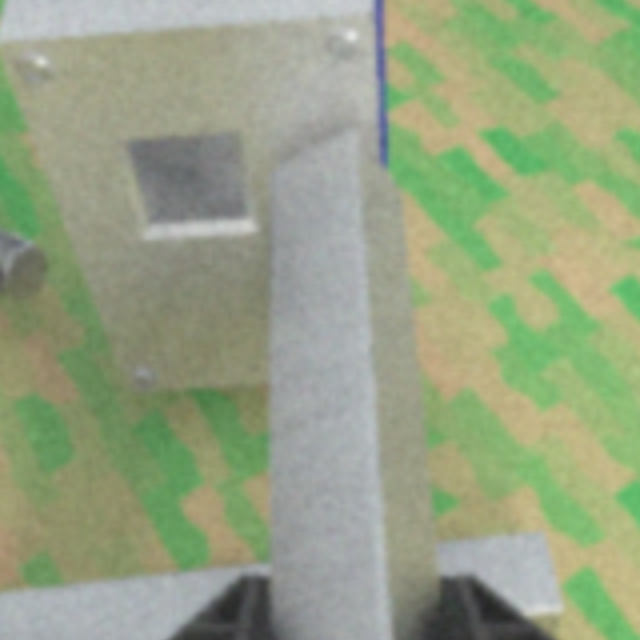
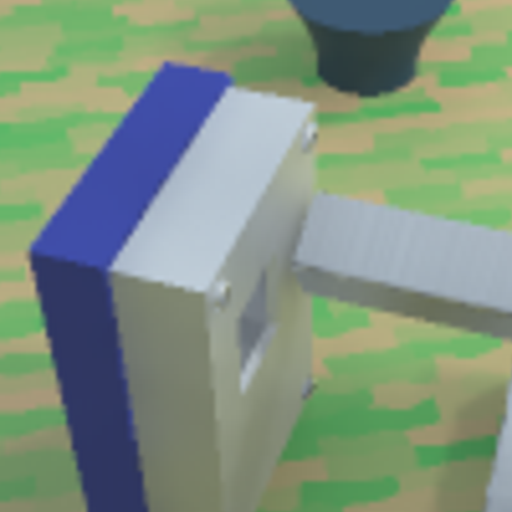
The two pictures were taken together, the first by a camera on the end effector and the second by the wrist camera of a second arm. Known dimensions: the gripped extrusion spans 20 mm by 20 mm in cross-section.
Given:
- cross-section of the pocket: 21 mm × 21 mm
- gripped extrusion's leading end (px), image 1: (337, 184)
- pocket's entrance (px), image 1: (188, 188)
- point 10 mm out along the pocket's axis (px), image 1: (185, 222)
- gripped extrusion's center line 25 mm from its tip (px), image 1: (341, 275)
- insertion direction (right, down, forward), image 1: [-0.02, -0.85, 0.53]
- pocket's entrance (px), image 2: (259, 323)
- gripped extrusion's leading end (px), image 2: (309, 243)
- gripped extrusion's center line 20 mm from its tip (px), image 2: (388, 260)
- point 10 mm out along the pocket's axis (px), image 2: (299, 333)
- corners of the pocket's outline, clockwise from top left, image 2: (273, 260), (275, 325), (244, 385), (241, 321)
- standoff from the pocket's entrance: 2.0 mm
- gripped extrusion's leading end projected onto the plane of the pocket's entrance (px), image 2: (301, 241)
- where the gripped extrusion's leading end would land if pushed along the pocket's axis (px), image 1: (336, 177)

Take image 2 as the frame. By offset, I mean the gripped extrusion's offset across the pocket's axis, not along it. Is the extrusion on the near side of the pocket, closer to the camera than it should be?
No

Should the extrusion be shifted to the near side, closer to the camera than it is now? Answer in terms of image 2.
Yes

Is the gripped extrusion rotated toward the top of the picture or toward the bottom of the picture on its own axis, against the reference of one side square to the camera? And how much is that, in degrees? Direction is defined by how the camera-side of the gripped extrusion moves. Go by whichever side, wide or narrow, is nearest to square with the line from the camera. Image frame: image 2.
Hard to tell from this view: somewhere between 27.0° up and 2.0° down. A closer look or another angle would help.

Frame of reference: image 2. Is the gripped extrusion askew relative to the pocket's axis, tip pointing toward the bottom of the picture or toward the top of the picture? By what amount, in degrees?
0.1° down

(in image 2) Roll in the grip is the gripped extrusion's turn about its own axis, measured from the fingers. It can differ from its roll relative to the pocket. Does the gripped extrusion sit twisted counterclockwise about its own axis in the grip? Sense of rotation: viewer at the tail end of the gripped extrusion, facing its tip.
yes

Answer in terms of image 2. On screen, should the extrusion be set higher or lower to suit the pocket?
lower

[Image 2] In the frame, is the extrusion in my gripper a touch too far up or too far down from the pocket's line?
up

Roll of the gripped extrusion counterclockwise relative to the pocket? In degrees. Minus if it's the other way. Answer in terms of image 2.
27.7
